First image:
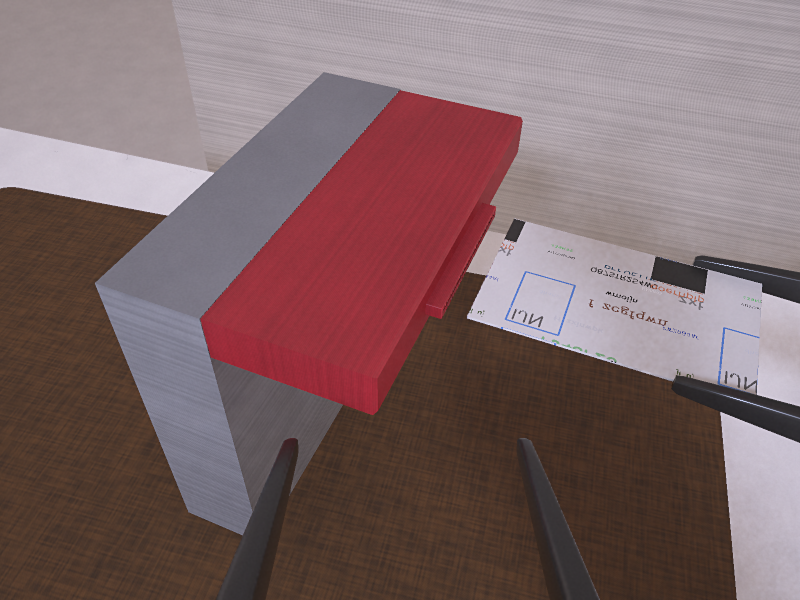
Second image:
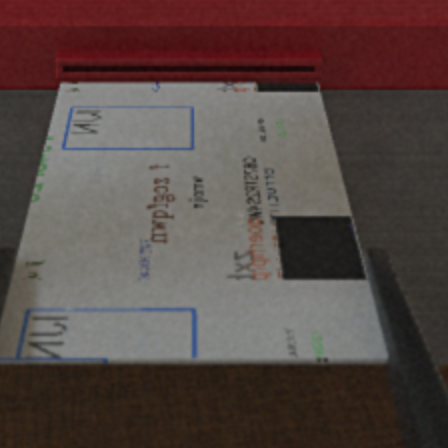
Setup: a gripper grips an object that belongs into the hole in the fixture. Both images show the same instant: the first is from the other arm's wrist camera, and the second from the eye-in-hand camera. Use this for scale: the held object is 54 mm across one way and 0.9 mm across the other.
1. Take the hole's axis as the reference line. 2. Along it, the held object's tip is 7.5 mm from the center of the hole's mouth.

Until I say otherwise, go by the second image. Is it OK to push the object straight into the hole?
Yes. It's lined up and straight, so guide it straight in.
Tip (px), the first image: (492, 264)
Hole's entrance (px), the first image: (471, 258)
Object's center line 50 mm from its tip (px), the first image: (641, 306)
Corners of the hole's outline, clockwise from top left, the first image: (494, 213), (493, 216), (444, 311), (444, 307)
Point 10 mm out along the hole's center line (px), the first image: (499, 266)
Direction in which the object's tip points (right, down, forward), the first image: [-0.93, -0.28, 0.25]
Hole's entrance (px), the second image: (189, 69)
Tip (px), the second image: (189, 84)
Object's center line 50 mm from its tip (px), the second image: (189, 215)
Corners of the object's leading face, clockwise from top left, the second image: (67, 82), (311, 82), (310, 86), (67, 86)
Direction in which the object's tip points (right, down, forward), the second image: [0.00, -0.39, 0.92]
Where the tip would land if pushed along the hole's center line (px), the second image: (189, 69)
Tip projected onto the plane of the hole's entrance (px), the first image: (471, 258)
